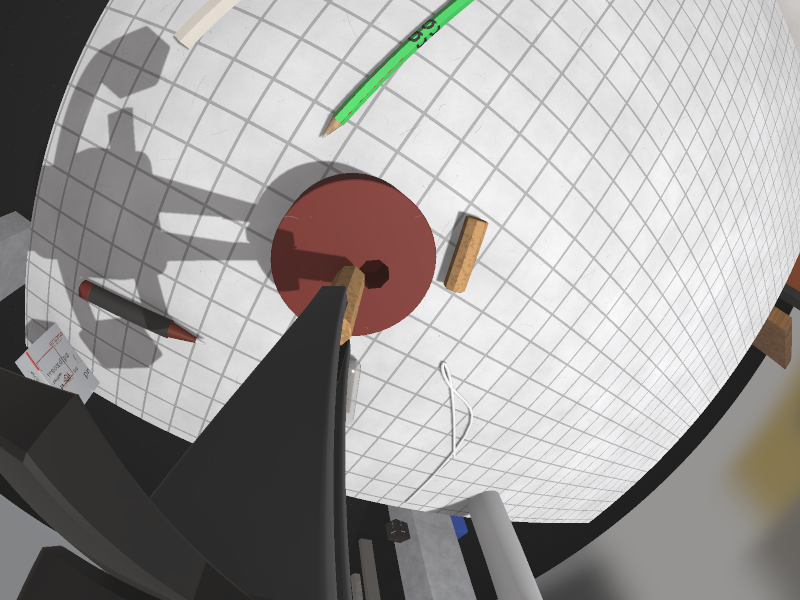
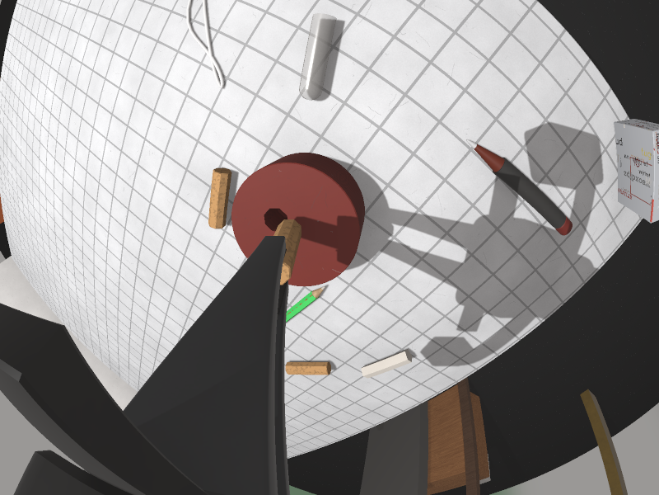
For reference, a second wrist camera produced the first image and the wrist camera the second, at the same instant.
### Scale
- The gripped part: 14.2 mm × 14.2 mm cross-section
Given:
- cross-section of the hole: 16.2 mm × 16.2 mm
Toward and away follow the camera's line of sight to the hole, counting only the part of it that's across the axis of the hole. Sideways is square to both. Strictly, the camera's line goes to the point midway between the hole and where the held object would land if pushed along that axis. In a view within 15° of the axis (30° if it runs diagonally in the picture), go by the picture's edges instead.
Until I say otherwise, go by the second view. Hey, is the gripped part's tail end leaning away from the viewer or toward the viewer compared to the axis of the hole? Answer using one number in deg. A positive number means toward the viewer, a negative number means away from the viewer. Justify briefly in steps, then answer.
Tip at [289, 229]
10 mm back along its center line: [287, 236]
If it were straight, that would be at [284, 236]
The difference has a component of 1.9 px toward the viewer
At about 1.45 px/mm, that's 1.9 / 1.45 = 1.3 mm
Its tail end leans asin(1.3 / 10) = 7° that way, so its tip points away from the viewer
Answer: 7
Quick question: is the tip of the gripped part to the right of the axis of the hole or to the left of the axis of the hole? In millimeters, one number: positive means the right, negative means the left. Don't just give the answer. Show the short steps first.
Tip at [289, 229], hole at [275, 220]
Gap along the axis ≈ 8.9 mm
Pushed straight in, it lands at [294, 224]
Its miss has a component of 16.8 px to the right
Scale that way ≈ 1.55 px/mm
Offset = 16.8 / 1.55 = 10.8 mm
Answer: 10.8
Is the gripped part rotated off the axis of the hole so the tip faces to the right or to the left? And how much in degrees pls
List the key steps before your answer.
Tip at [289, 229]
10 mm back along its center line: [287, 236]
If it were straight, that would be at [284, 236]
The difference has a component of 2.1 px to the right
At about 1.71 px/mm, that's 2.1 / 1.71 = 1.2 mm
Its tail end leans asin(1.2 / 10) = 7° that way, so its tip points to the left
Answer: Left, 7°
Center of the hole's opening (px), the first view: [373, 274]
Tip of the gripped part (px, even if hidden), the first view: [350, 278]
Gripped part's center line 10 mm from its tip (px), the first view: [347, 287]
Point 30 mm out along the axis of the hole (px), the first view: [380, 298]
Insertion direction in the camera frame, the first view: [-0.16, -0.43, 0.89]
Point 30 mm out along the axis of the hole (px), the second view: [256, 240]
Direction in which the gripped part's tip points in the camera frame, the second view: [0.02, -0.45, 0.89]
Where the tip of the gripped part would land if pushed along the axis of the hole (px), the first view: [350, 272]
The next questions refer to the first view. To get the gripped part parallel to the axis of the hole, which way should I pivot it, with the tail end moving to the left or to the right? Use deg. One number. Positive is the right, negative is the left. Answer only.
10
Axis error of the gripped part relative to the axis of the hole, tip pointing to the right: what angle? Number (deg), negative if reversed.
10
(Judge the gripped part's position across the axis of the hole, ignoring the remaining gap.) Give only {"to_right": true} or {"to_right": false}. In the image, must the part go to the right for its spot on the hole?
{"to_right": true}
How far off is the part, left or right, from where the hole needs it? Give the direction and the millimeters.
12.2 mm left
